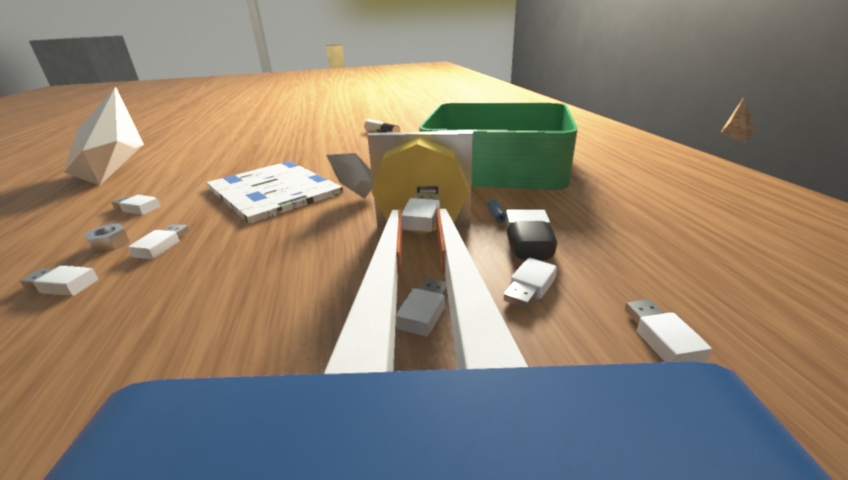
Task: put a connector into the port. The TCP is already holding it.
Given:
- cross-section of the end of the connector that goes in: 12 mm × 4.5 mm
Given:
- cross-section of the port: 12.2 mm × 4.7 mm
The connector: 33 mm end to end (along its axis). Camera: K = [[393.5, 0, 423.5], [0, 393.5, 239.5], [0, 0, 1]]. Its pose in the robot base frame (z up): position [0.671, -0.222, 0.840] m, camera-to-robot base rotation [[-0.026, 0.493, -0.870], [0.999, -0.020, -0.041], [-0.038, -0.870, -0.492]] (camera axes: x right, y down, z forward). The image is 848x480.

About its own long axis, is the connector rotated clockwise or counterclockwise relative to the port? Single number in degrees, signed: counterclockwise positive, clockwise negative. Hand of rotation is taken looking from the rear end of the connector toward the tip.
-1

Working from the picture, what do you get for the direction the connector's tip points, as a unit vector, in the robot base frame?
[-0.99, 0.17, 0.00]

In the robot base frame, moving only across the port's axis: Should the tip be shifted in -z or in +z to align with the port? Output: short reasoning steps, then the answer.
Move right ≈ -1.1 mm, along [0.05, 0.98, -0.18]
Move away from the camera ≈ 1.4 mm, along [-0.01, -0.18, -0.98]
z: -1.1 × -0.18 + 1.4 × -0.98 = -1.2 mm
So: -z

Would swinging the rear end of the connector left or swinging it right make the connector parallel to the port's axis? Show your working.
Tip at (428, 196)
30 mm back along its center line: (417, 220)
If it were straight, that would be at (424, 220)
The difference has a component of 7.1 px left
At about 2.01 px/mm, that's 7.1 / 2.01 = 3.5 mm
Its rear end leans asin(3.5 / 30) = 7° that way, so its tip points right
So: Right

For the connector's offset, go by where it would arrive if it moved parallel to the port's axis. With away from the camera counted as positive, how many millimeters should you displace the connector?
1.4 mm

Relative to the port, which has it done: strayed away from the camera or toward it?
toward

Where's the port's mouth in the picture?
(427, 190)

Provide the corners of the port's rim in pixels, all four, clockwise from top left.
(417, 186), (437, 186), (438, 194), (417, 194)

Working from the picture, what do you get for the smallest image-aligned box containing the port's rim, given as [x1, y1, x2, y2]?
[417, 186, 438, 194]

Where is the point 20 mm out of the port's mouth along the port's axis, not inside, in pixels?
(425, 204)

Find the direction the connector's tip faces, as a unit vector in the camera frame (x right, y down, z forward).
[0.19, -0.49, 0.85]

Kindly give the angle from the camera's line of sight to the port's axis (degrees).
23 degrees

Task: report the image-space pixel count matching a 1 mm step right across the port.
1.7

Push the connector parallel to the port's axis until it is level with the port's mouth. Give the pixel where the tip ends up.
(429, 188)
